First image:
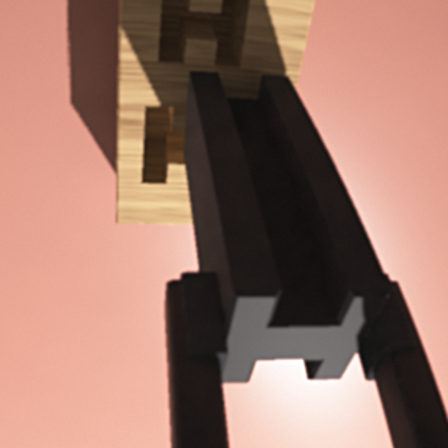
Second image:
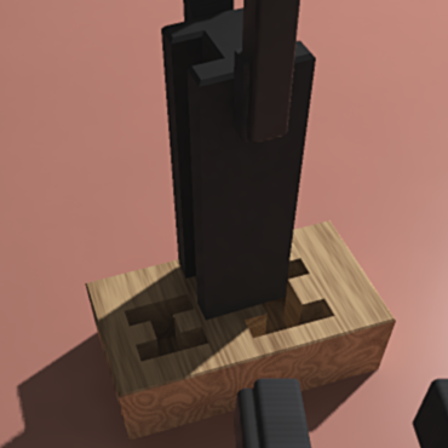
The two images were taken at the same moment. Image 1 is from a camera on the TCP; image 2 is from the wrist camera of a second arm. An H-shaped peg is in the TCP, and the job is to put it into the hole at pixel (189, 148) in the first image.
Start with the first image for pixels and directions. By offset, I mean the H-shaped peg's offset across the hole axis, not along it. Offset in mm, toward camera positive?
11.2 mm
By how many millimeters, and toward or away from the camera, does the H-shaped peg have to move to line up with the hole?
11.2 mm away from the camera.
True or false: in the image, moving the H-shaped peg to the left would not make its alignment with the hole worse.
True
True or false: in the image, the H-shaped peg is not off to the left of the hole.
True
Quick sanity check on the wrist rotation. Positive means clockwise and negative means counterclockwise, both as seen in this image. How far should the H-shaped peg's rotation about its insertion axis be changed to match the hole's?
2°
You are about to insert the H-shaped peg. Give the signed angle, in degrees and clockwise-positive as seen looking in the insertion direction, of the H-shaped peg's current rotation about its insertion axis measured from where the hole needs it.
-2°
